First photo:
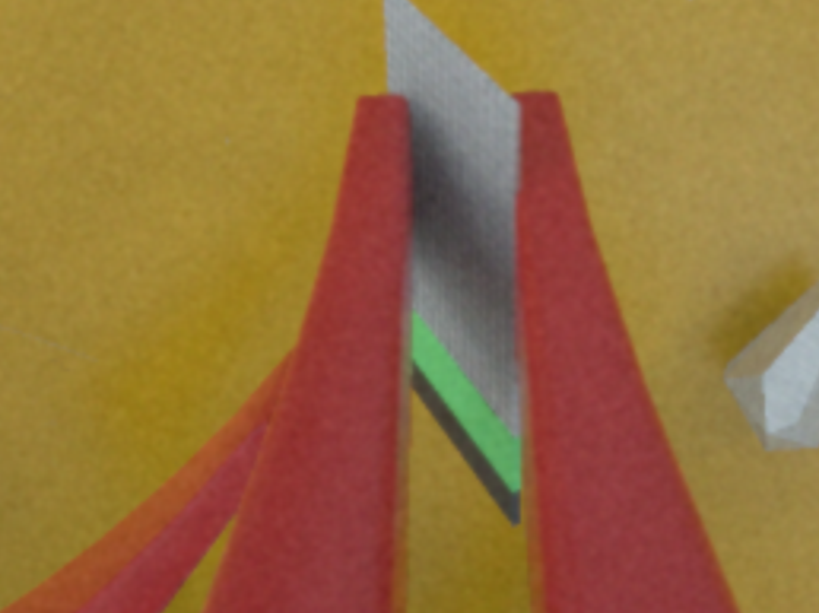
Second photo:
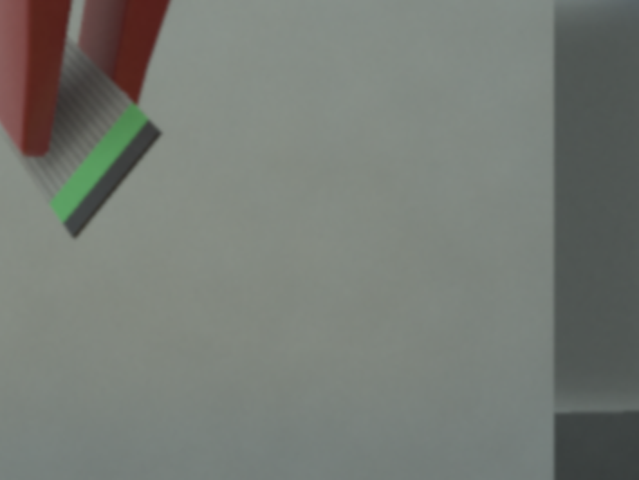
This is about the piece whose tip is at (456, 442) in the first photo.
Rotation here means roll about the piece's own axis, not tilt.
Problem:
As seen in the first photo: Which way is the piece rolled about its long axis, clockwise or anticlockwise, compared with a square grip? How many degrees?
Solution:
31° anticlockwise

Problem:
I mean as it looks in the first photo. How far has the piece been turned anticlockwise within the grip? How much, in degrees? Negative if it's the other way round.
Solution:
31
